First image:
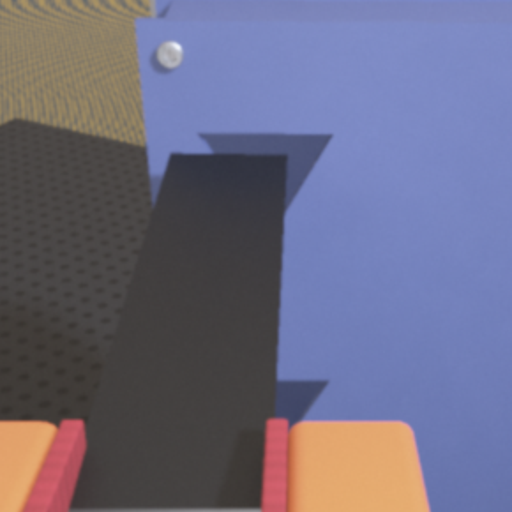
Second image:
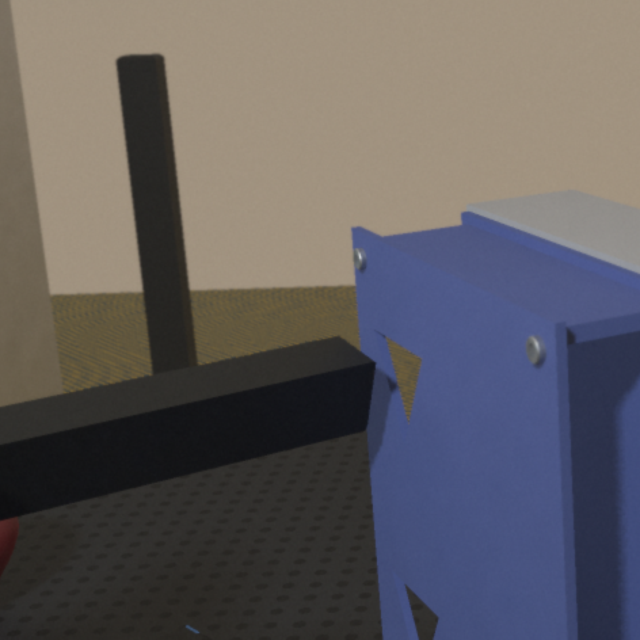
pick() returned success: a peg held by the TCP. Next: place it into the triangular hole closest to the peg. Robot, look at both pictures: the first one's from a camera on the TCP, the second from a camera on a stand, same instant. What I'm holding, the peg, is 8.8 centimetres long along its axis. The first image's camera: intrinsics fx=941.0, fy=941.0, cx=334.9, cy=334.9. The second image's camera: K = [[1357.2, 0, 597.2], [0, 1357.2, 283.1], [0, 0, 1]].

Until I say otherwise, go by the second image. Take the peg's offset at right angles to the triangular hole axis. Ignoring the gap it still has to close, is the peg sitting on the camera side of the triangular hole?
No

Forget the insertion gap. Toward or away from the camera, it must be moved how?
Toward the camera

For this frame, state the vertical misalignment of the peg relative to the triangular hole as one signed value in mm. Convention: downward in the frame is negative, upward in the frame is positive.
+2 mm

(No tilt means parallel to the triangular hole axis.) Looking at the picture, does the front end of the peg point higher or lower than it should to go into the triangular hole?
higher
